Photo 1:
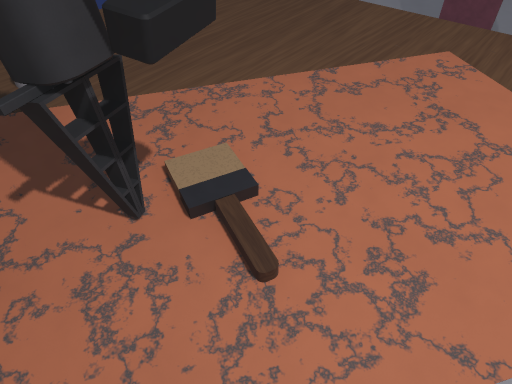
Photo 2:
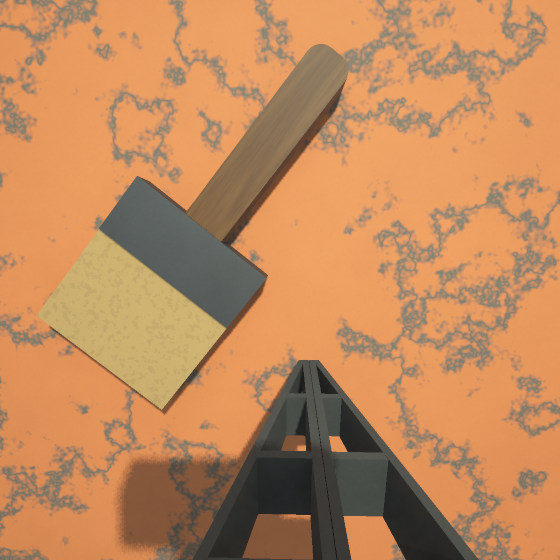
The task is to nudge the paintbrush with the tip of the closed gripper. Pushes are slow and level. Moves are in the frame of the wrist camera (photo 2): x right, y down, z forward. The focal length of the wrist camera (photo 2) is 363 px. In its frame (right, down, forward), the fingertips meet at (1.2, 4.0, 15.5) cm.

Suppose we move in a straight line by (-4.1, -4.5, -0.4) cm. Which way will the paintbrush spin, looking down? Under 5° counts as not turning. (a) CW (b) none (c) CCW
b

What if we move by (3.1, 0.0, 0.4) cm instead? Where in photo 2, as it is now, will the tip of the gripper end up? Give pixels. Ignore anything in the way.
(378, 370)
